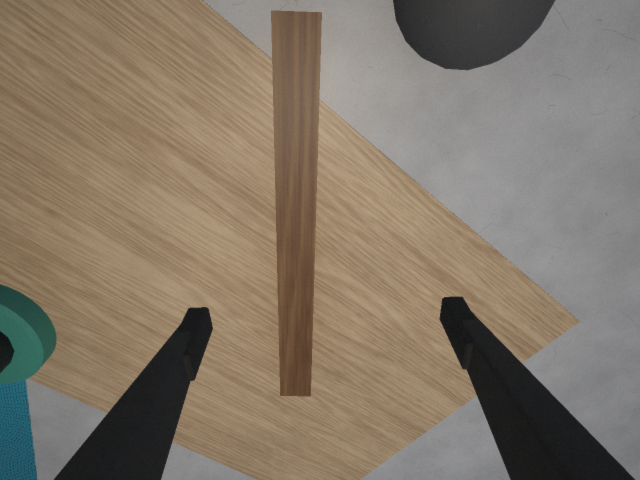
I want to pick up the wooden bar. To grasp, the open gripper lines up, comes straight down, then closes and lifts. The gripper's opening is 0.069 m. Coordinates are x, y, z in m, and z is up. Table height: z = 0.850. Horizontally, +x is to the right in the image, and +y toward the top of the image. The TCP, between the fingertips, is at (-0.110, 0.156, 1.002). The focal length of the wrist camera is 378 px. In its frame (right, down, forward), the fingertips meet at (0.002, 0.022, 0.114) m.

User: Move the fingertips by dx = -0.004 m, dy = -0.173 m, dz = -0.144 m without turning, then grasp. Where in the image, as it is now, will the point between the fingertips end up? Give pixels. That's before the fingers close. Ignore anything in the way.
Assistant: (315, 369)

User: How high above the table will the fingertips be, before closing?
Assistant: 0.008 m

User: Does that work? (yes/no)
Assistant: yes

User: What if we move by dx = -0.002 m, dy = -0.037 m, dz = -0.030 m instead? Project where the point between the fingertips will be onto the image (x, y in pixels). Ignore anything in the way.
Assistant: (318, 339)

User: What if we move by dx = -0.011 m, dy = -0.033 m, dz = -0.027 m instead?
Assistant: (297, 337)

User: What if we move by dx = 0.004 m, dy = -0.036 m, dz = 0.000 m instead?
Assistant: (336, 397)

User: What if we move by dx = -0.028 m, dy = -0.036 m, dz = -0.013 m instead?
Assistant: (250, 369)
